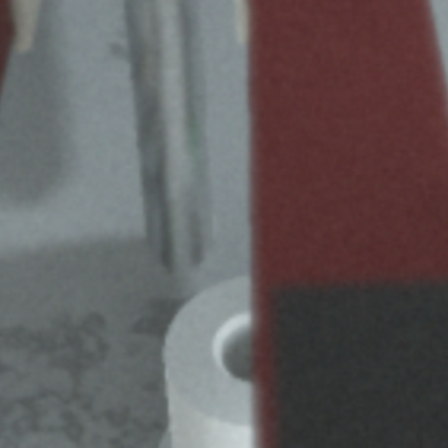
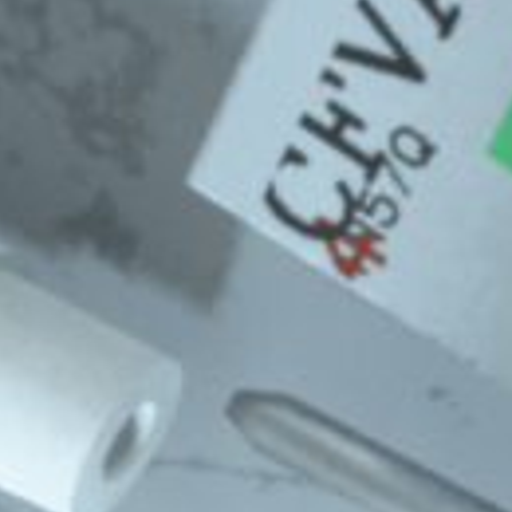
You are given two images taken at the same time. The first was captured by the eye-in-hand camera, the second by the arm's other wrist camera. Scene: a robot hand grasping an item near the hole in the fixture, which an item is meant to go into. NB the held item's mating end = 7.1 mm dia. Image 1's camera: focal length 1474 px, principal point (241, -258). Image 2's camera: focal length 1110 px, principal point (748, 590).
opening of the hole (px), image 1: (258, 346)
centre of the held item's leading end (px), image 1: (183, 268)
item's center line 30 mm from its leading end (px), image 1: (164, 26)
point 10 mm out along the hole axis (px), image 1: (254, 272)
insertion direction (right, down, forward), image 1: [0.04, 0.90, 0.42]
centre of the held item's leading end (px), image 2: (232, 402)
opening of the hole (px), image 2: (129, 442)
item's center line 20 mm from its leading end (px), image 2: (409, 496)
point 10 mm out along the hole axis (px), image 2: (223, 490)
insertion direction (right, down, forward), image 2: [-0.85, -0.47, -0.22]
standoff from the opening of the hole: 6.3 mm
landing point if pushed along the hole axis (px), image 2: (173, 371)
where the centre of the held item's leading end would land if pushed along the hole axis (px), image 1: (187, 314)
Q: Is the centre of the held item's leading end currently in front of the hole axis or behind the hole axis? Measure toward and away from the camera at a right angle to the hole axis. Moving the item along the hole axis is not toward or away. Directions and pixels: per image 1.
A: behind
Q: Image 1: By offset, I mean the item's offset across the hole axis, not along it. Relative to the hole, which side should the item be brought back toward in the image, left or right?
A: Right
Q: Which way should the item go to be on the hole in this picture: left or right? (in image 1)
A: right
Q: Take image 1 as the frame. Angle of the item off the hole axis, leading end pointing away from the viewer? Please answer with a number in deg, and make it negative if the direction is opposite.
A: 0
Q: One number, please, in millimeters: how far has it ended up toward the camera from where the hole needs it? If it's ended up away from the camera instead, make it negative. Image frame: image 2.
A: -0.7 mm
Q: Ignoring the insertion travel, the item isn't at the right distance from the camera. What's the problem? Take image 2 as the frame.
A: It's too far from the camera.
